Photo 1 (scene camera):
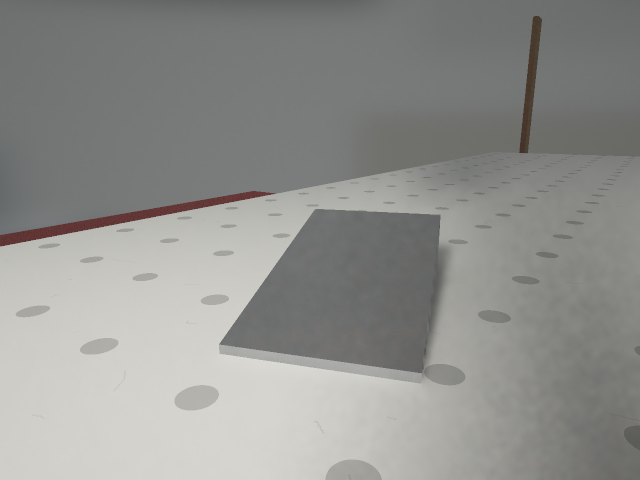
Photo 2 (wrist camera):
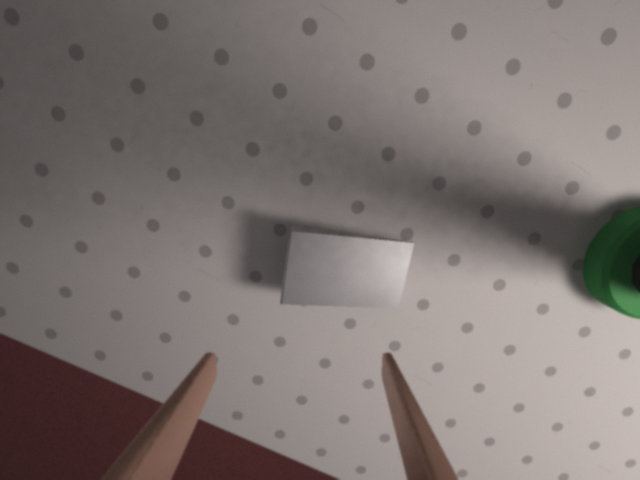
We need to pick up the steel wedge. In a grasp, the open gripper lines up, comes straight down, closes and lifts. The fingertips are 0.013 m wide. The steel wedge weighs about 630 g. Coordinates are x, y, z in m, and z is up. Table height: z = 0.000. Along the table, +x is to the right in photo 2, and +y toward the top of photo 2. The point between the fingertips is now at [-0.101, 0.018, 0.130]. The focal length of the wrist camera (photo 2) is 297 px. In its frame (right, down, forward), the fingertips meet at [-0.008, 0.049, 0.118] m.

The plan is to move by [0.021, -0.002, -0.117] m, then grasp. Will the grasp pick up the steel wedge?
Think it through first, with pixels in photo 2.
Open fingertips: [295, 269] and [379, 269]
Their height above the table: 0.014 m
Way in: a finger hits the steel wedge at [290, 269].
Answer: No.
